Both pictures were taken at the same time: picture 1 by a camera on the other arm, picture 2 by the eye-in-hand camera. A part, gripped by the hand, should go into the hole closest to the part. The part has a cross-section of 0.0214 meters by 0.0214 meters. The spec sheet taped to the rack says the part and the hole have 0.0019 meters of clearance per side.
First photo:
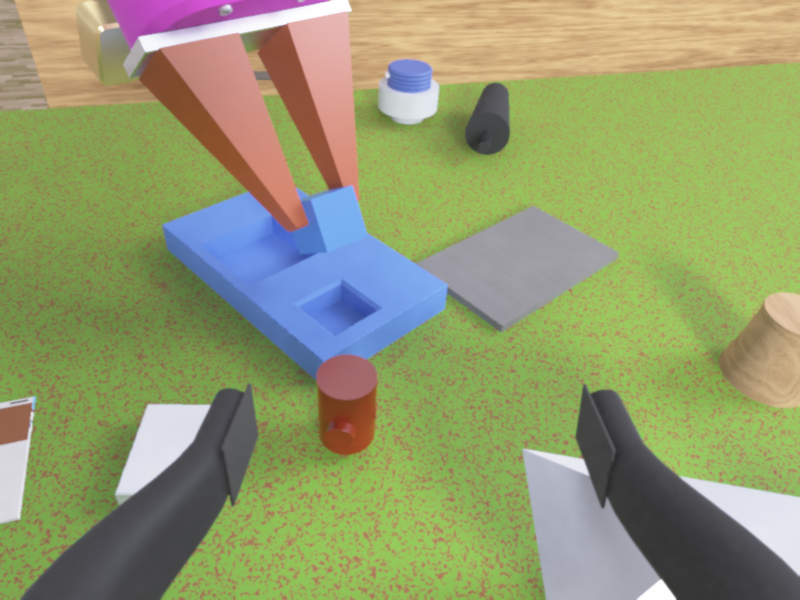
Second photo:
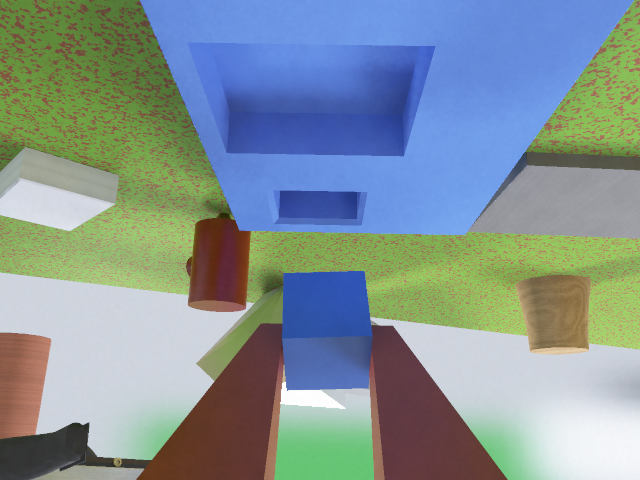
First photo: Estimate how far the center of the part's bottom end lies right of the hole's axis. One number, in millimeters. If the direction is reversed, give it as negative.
-1.5
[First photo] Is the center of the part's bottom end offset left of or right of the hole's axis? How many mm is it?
1.5 mm left
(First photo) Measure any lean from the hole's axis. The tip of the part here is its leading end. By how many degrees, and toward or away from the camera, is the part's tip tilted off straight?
26.4 degrees, toward the camera.
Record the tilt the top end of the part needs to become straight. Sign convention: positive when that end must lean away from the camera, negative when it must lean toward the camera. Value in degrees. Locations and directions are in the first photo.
-26.4°
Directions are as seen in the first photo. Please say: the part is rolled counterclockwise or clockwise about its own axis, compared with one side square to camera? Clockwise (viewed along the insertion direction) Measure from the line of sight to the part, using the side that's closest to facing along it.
counterclockwise
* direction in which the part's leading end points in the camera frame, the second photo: [-0.03, -0.66, 0.75]
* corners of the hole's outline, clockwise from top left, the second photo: [271, 192], [361, 194], [356, 223], [278, 222]
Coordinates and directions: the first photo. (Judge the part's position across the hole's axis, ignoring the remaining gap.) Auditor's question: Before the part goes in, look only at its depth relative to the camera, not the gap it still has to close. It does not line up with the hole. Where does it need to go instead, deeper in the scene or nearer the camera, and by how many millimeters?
Nearer the camera, 6.2 mm
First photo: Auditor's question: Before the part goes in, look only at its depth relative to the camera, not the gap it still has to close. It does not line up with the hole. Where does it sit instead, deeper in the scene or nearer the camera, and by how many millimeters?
Deeper in the scene, 6.2 mm
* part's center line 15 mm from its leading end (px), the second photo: [326, 342]
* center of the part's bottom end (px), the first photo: [333, 245]
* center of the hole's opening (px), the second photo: [317, 209]
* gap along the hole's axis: 28.8 mm
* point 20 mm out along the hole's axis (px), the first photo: [337, 270]
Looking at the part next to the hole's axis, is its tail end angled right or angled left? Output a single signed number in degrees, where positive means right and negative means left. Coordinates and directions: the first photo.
-16.4
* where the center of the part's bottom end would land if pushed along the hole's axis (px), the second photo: [326, 202]
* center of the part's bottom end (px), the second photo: [324, 299]
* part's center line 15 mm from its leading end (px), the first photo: [322, 211]
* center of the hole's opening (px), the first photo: [337, 306]
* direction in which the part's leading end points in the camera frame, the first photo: [0.27, 0.93, 0.26]
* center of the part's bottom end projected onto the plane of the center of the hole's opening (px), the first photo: [334, 297]
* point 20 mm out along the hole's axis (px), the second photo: [315, 273]
